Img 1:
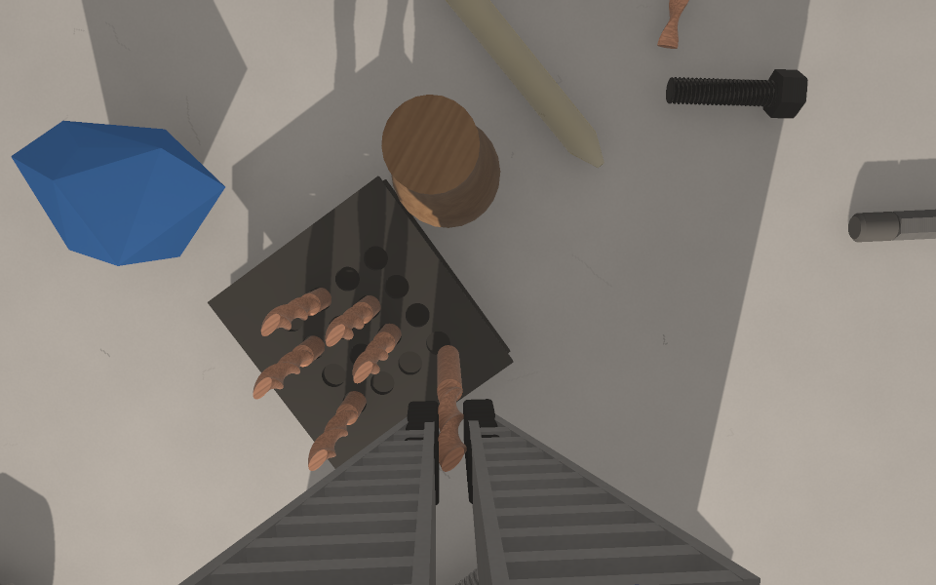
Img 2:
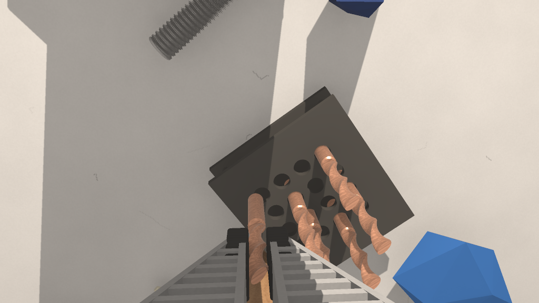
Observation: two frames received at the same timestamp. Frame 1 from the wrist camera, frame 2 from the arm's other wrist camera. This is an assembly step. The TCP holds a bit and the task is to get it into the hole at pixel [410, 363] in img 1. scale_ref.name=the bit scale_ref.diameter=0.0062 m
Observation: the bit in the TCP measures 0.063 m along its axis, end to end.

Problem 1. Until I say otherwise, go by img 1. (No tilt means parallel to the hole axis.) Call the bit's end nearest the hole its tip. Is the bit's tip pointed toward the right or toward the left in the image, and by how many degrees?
Toward the left, 3°
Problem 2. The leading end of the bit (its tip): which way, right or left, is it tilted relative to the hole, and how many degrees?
Left, 3°
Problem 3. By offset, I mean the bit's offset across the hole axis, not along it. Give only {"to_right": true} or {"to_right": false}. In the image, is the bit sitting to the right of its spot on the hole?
{"to_right": true}
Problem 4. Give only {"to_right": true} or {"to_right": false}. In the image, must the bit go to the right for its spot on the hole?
{"to_right": false}
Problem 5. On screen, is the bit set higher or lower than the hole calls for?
higher
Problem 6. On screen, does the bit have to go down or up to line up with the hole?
Down
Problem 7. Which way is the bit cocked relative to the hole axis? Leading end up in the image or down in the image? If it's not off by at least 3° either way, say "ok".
up
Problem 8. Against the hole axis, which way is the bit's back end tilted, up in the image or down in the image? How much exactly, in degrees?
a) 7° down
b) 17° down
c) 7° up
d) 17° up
a
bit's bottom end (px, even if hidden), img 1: (448, 355)
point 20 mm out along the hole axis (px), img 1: (403, 379)
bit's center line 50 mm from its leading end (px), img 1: (451, 429)
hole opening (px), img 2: (281, 181)
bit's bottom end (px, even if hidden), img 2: (255, 200)
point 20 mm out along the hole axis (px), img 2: (288, 202)
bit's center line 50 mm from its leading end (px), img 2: (257, 254)
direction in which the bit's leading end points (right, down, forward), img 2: [-0.04, -0.22, 0.97]
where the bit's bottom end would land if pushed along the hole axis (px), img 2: (254, 191)
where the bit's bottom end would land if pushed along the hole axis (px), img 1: (449, 349)
